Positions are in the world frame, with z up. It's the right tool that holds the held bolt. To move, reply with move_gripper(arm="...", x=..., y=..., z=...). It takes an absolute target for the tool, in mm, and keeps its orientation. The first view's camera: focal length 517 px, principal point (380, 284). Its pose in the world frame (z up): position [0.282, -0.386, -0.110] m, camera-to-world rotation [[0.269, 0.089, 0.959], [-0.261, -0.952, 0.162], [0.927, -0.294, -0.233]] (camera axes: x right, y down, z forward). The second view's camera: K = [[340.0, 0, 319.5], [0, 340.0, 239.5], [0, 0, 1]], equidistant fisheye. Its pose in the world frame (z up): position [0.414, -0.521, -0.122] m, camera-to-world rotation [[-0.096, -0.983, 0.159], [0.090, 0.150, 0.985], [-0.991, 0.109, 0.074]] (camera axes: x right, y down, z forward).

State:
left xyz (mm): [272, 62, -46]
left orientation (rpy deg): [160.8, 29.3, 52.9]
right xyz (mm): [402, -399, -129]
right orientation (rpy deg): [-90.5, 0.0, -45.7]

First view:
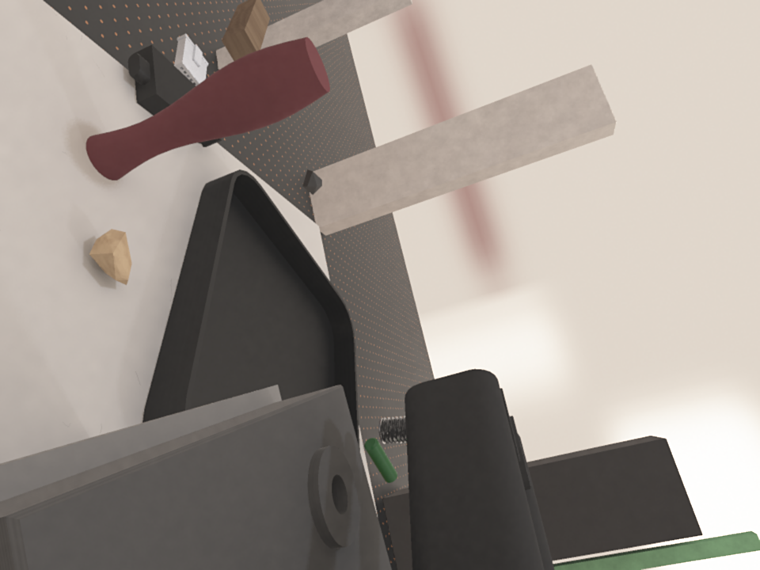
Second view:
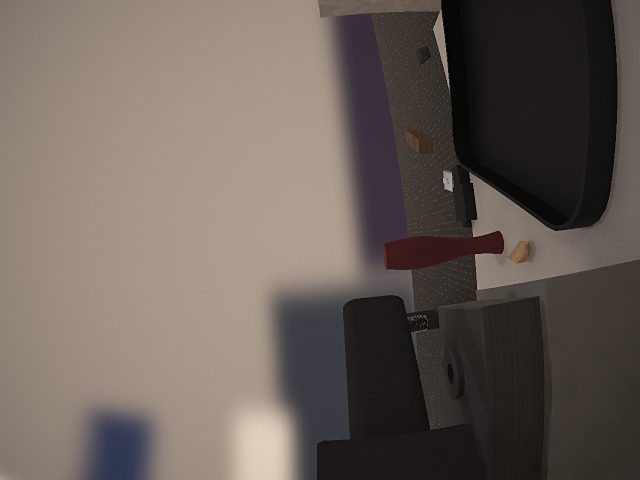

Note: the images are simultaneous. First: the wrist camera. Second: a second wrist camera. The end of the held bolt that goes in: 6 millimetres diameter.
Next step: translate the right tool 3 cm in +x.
move_gripper(arm="right", x=432, y=-399, z=-129)
